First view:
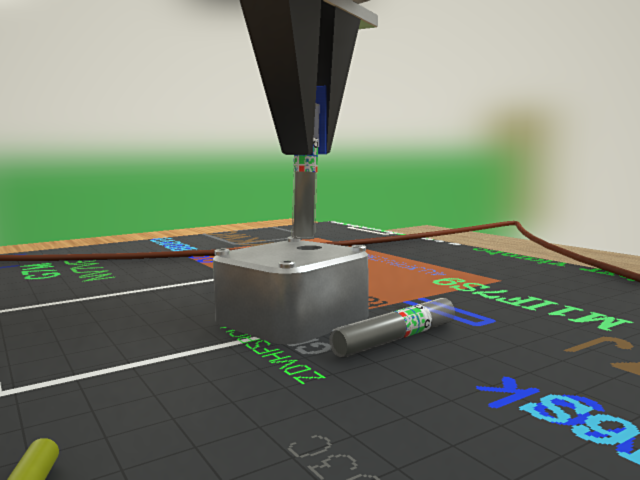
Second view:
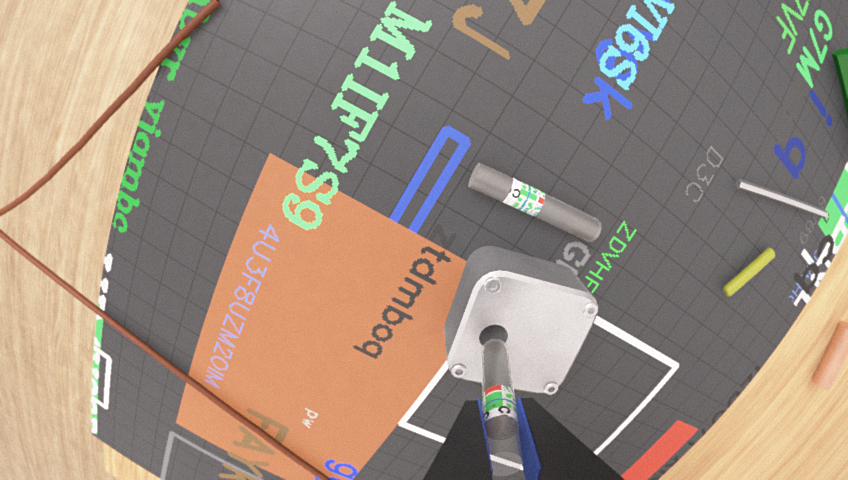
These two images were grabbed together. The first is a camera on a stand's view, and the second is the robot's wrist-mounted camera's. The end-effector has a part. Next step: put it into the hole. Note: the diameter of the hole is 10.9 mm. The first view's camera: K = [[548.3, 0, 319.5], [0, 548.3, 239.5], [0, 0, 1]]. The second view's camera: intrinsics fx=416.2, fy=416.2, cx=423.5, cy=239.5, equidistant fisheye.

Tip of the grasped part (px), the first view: (303, 238)
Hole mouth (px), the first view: (309, 247)
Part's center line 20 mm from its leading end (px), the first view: (304, 190)
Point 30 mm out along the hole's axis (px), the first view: (307, 176)
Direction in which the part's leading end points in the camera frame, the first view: [-0.03, 1.00, 0.08]
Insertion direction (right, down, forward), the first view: [0.02, 0.99, 0.16]
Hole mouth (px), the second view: (493, 337)
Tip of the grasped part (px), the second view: (494, 349)
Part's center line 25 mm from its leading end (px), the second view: (498, 391)
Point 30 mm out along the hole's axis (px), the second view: (507, 387)
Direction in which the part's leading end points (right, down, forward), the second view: [0.10, -0.31, 0.94]
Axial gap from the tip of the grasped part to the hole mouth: 3.8 mm
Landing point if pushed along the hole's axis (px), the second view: (493, 343)
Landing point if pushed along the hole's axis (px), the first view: (303, 247)
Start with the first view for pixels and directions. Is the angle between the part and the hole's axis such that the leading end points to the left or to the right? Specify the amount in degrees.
3 degrees left
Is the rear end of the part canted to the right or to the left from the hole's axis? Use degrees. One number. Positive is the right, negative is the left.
+3
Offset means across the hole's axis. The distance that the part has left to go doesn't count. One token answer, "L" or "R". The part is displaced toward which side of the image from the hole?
L
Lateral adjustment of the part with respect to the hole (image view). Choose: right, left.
Right
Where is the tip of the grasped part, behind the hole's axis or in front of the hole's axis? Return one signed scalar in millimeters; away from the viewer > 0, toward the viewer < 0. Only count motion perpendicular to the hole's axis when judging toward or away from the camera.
+1.3
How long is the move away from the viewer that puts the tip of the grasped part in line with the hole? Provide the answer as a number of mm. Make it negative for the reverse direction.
-1.3
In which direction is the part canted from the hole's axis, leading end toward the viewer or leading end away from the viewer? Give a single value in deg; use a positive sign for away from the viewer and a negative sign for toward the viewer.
-5
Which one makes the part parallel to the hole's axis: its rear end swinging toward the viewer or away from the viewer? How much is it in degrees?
5 degrees toward
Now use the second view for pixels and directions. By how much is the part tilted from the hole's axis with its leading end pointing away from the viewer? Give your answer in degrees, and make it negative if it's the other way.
+2
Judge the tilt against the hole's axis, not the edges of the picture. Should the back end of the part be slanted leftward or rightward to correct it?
It should be slanted rightward.
